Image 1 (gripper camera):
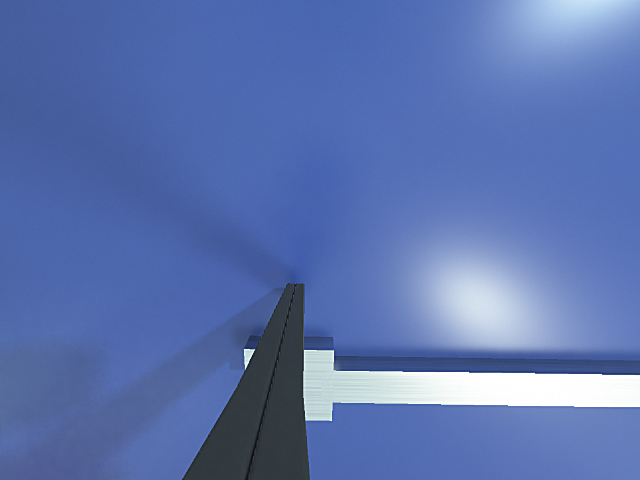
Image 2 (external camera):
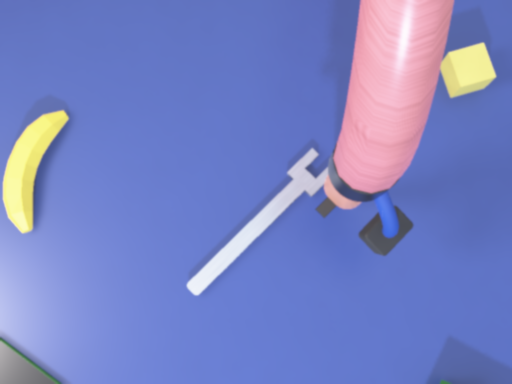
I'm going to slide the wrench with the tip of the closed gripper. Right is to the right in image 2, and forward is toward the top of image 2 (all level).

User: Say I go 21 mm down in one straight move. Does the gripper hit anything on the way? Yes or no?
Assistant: Yes
